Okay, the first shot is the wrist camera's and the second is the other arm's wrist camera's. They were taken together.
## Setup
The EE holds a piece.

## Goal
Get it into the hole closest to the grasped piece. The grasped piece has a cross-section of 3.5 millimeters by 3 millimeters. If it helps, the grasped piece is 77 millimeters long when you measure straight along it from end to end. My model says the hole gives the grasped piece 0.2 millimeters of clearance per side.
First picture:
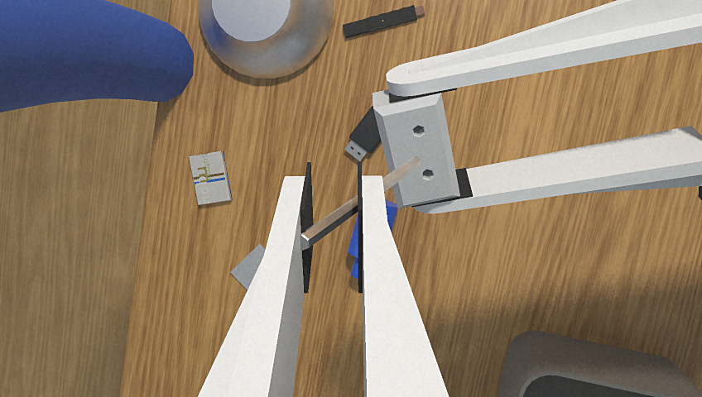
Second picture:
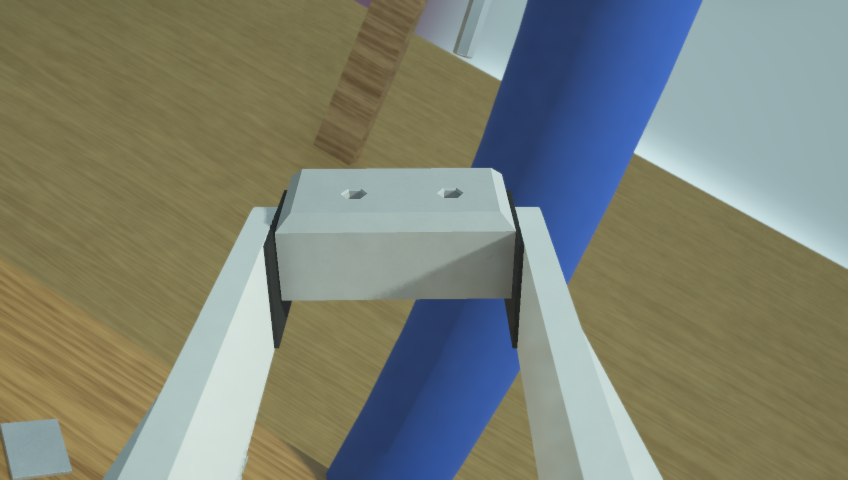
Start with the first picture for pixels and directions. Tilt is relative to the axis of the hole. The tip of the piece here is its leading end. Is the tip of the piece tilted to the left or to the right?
The tip is tilted to the right.
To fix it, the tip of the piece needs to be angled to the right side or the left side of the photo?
It needs to be angled to the left side.
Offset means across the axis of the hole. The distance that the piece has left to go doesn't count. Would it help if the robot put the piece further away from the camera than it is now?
Yes
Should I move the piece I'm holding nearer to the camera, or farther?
I should move it farther.
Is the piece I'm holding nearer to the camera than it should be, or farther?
It's nearer than it should be.
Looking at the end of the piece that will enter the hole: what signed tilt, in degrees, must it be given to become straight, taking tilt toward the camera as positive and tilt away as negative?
19°
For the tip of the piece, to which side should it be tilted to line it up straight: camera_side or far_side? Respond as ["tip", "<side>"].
["tip", "camera_side"]
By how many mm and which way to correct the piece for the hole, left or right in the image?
2.6 mm right
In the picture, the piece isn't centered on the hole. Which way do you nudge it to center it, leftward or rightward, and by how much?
Rightward, 2.6 mm
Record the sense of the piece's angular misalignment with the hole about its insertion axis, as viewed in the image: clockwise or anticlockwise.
clockwise
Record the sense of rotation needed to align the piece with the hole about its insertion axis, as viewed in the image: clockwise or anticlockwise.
anticlockwise
